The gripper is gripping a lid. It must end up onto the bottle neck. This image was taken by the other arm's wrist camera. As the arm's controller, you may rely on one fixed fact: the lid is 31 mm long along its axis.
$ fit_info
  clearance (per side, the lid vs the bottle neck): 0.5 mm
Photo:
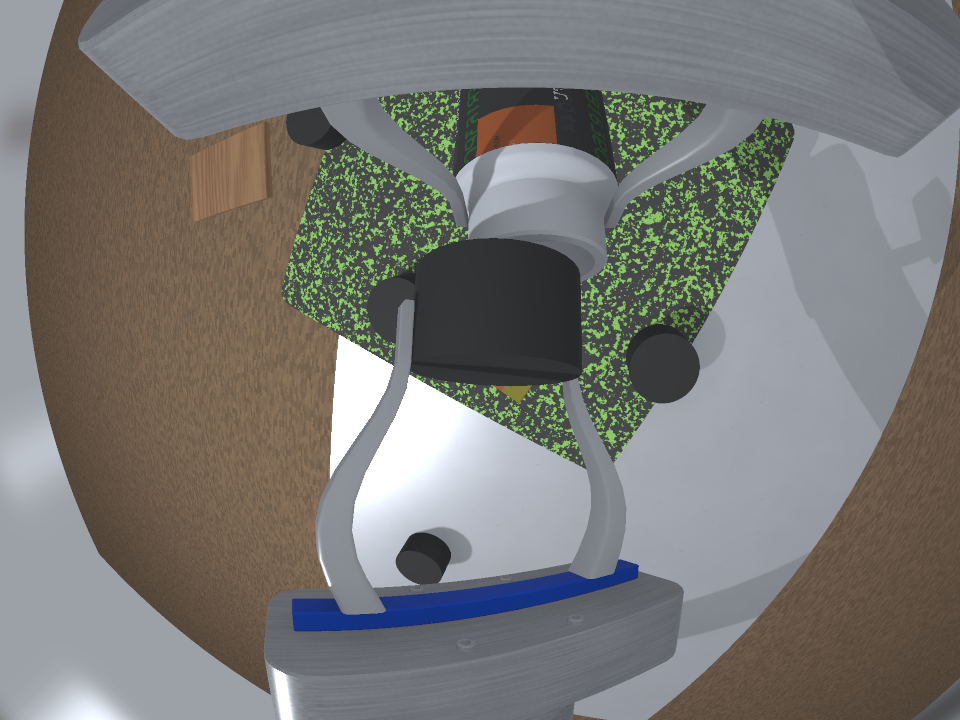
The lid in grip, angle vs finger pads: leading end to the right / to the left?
Right
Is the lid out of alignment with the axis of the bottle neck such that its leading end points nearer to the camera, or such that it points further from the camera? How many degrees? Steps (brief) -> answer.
If it were straight, the lid would be seen about 68° from end-on
It's seen about 67° from end-on
Its back end leans 68 - 67 = 1° nearer to the camera, so its leading end points further from the camera
=> Further, 1°
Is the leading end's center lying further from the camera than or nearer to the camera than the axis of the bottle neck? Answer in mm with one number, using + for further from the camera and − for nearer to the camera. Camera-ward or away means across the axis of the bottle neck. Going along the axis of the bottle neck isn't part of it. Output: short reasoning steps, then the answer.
Leading end at (498, 276), bottle neck at (537, 265)
Gap along the axis ≈ 6.5 mm
Pushed straight on, it lands at (498, 258)
Its miss has a component of 7.0 px nearer to the camera
Scale that way ≈ 1.2 px/mm
Offset = 7.0 / 1.2 = 5.8 mm
=> -5.8
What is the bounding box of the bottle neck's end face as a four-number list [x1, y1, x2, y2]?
[470, 234, 604, 288]
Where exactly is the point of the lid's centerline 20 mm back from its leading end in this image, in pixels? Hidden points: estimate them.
(495, 336)
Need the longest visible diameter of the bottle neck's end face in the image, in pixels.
135 px
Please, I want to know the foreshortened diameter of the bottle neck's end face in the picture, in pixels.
54 px
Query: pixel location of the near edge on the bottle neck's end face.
(540, 234)
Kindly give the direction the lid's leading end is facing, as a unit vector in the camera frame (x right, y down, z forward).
[0.04, -0.98, 0.21]
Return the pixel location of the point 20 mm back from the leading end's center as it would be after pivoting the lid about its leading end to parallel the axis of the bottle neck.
(497, 336)
